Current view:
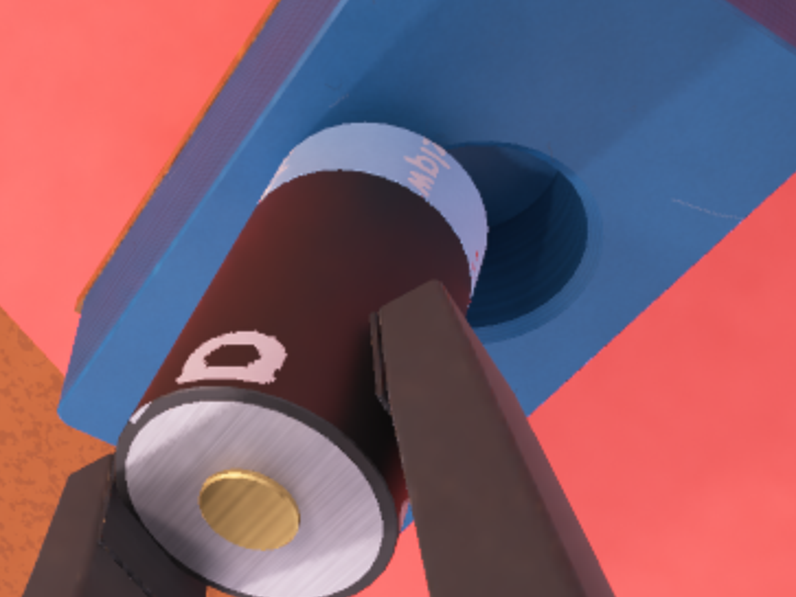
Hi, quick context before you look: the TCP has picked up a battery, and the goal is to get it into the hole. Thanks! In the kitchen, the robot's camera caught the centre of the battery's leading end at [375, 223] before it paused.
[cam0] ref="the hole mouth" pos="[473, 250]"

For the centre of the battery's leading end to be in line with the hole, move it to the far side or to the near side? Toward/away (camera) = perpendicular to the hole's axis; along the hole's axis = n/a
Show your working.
Tip at [375, 223], hole at [473, 250]
Gap along the axis ≈ 4.2 mm
Pushed straight in, it lands at [375, 206]
Its miss has a component of 53.1 px to the near side
Scale that way ≈ 5.31 px/mm
Offset = 53.1 / 5.31 = 10.0 mm
So: Far side
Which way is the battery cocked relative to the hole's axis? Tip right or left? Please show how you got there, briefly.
Tip at [375, 223]
50 mm back along its center line: [279, 441]
If it were straight, that would be at [385, 474]
The difference has a component of 100.9 px left
At about 8.5 px/mm, that's 100.9 / 8.5 = 11.9 mm
Its tail end leans asin(11.9 / 50) = 14° that way, so its tip points right
So: Right
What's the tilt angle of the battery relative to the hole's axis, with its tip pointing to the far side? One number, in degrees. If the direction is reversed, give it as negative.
6
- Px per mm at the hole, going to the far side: 5.2
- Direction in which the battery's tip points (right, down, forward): [0.30, -0.59, 0.75]
